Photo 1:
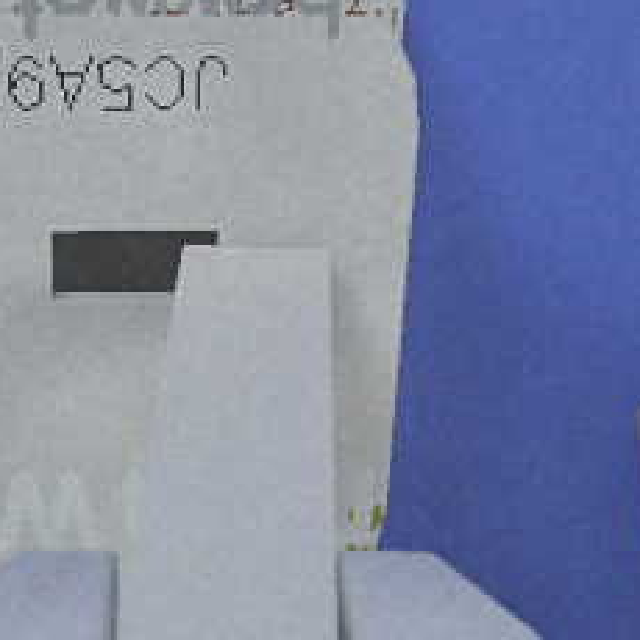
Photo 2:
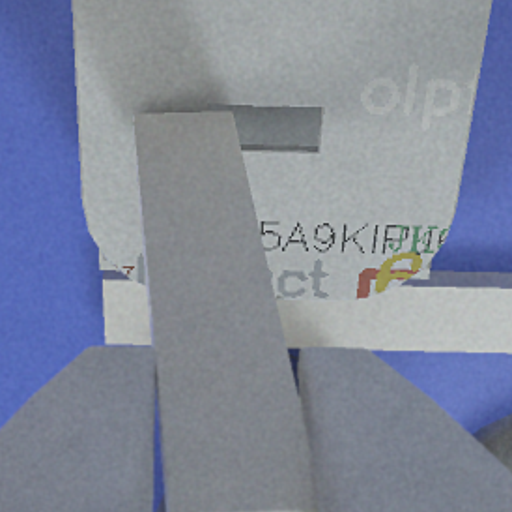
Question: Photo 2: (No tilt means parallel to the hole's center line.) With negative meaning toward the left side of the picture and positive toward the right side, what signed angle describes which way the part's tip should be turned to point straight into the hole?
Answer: +6°
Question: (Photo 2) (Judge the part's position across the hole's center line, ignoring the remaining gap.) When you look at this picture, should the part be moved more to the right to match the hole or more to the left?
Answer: right
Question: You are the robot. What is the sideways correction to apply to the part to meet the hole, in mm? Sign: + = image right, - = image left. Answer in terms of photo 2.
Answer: +11.1 mm
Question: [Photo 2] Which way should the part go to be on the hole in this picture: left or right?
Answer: right
